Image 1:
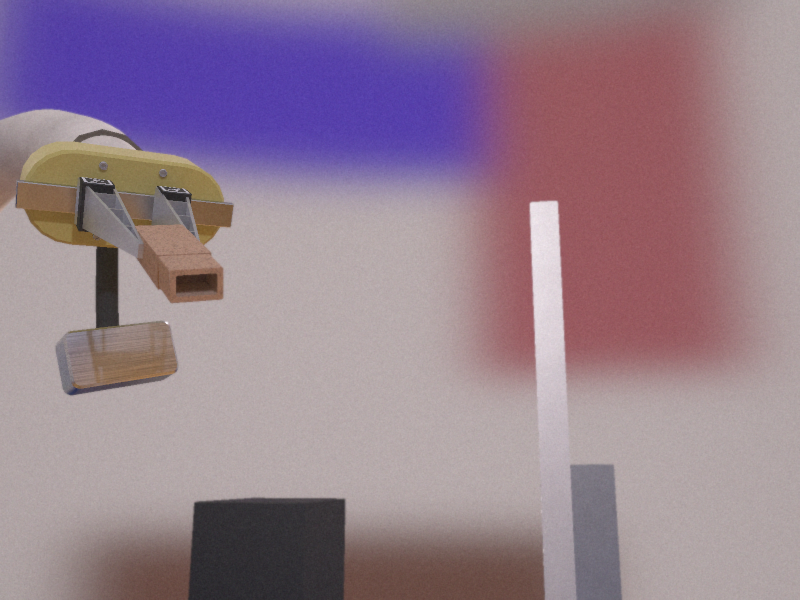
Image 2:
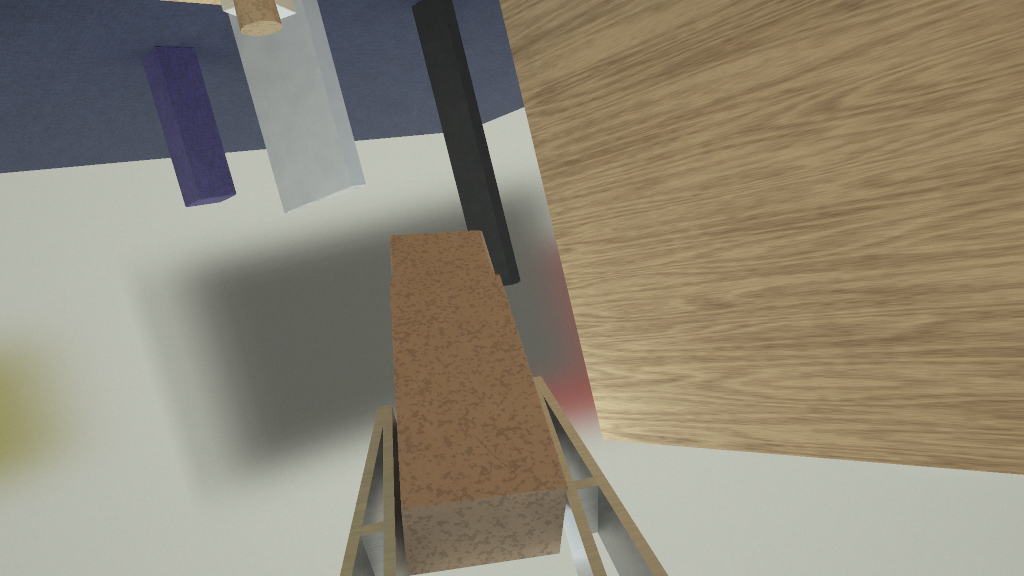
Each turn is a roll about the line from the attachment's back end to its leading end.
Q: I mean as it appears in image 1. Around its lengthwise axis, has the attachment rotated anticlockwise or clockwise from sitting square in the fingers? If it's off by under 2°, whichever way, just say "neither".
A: anticlockwise

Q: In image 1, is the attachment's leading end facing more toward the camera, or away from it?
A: toward
